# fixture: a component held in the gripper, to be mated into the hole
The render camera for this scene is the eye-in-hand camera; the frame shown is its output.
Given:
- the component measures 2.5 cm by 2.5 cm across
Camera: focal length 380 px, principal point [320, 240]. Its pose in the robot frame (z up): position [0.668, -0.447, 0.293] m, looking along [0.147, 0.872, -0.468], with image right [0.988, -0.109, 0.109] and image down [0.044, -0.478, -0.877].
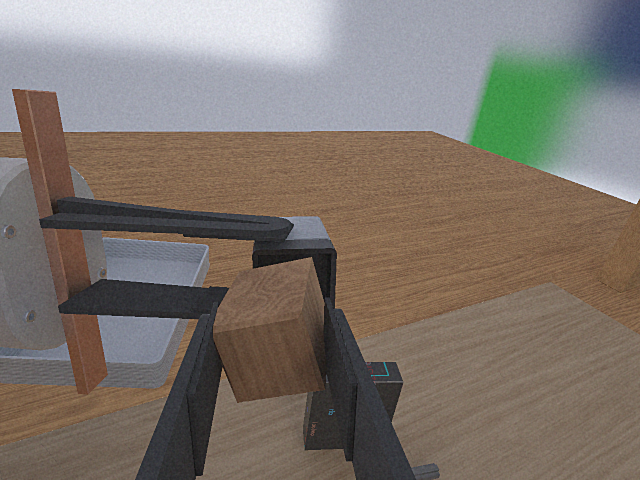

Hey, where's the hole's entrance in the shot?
[295, 287]

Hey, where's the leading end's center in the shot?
[285, 295]

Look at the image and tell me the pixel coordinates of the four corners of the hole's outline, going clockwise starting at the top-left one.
[257, 255], [331, 253], [329, 317], [259, 320]

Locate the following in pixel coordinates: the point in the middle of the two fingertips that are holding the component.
[273, 330]

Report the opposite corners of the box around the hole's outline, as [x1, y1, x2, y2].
[257, 253, 331, 320]

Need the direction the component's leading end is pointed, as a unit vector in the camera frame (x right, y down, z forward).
[0.06, -0.36, 0.93]

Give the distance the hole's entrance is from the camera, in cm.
13.7 cm

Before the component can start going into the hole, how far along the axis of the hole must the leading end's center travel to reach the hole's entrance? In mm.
5.8 mm

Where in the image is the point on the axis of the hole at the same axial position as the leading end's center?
[296, 294]

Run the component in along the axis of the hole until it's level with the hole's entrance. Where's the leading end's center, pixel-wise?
[285, 288]

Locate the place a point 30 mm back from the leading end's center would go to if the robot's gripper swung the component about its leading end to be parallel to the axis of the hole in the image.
[290, 345]

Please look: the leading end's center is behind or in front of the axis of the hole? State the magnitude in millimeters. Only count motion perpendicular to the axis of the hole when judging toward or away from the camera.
In front, 0.3 mm

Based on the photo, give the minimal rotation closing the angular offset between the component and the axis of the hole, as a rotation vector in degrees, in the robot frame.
[-4, 2, 10]

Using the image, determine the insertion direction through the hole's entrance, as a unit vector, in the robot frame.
[0.00, 0.98, -0.18]

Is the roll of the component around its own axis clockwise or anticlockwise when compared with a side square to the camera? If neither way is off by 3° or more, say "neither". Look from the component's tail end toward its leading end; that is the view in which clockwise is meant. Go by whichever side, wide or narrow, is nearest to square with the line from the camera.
Anticlockwise

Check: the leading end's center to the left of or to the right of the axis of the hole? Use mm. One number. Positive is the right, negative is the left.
-3.6

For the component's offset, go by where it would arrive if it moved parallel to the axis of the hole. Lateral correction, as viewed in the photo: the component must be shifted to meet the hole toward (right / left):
Right

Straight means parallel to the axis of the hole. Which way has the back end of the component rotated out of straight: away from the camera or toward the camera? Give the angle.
Away from the camera, 2°

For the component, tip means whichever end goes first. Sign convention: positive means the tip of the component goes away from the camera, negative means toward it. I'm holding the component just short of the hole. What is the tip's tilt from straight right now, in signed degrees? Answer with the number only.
-2

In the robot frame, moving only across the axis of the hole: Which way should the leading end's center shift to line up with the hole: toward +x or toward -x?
+x

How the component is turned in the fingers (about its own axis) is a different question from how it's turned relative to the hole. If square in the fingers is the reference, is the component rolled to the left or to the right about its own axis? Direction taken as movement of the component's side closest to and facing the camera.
Left

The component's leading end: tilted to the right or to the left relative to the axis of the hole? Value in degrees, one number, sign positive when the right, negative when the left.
11

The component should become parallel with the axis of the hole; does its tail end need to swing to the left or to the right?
Right

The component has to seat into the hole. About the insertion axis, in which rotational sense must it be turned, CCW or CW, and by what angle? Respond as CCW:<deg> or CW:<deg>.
CW:15

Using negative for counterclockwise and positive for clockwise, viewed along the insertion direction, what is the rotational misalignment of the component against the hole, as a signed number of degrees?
-15°
